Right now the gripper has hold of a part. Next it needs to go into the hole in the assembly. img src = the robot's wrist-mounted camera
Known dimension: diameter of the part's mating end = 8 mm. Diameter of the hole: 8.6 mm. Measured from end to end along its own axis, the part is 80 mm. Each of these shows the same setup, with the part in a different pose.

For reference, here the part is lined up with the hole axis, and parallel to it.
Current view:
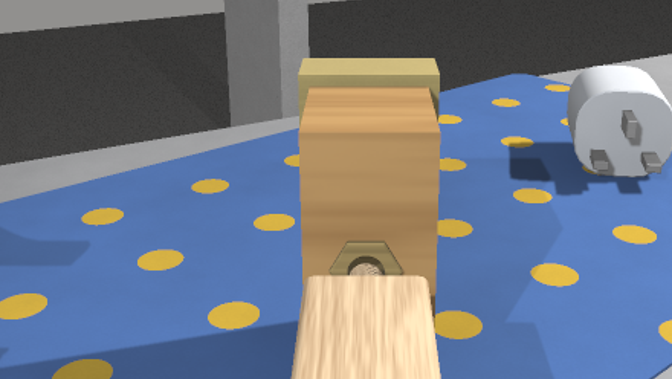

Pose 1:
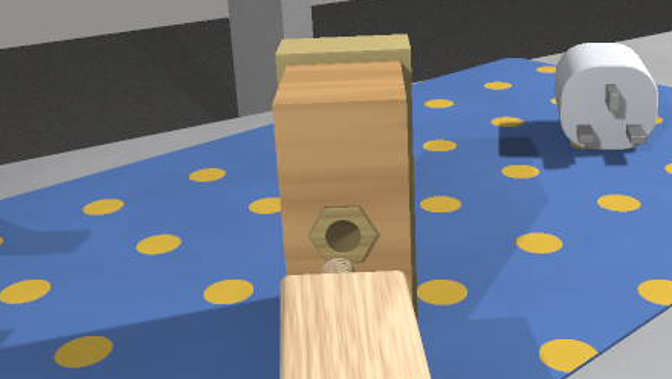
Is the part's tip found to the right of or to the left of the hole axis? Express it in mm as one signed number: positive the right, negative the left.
-0.7

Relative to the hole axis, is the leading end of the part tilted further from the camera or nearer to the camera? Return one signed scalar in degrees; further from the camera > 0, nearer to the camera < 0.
-1

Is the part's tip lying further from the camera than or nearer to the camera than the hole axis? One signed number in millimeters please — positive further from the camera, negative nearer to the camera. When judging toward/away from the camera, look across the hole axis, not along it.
2.2
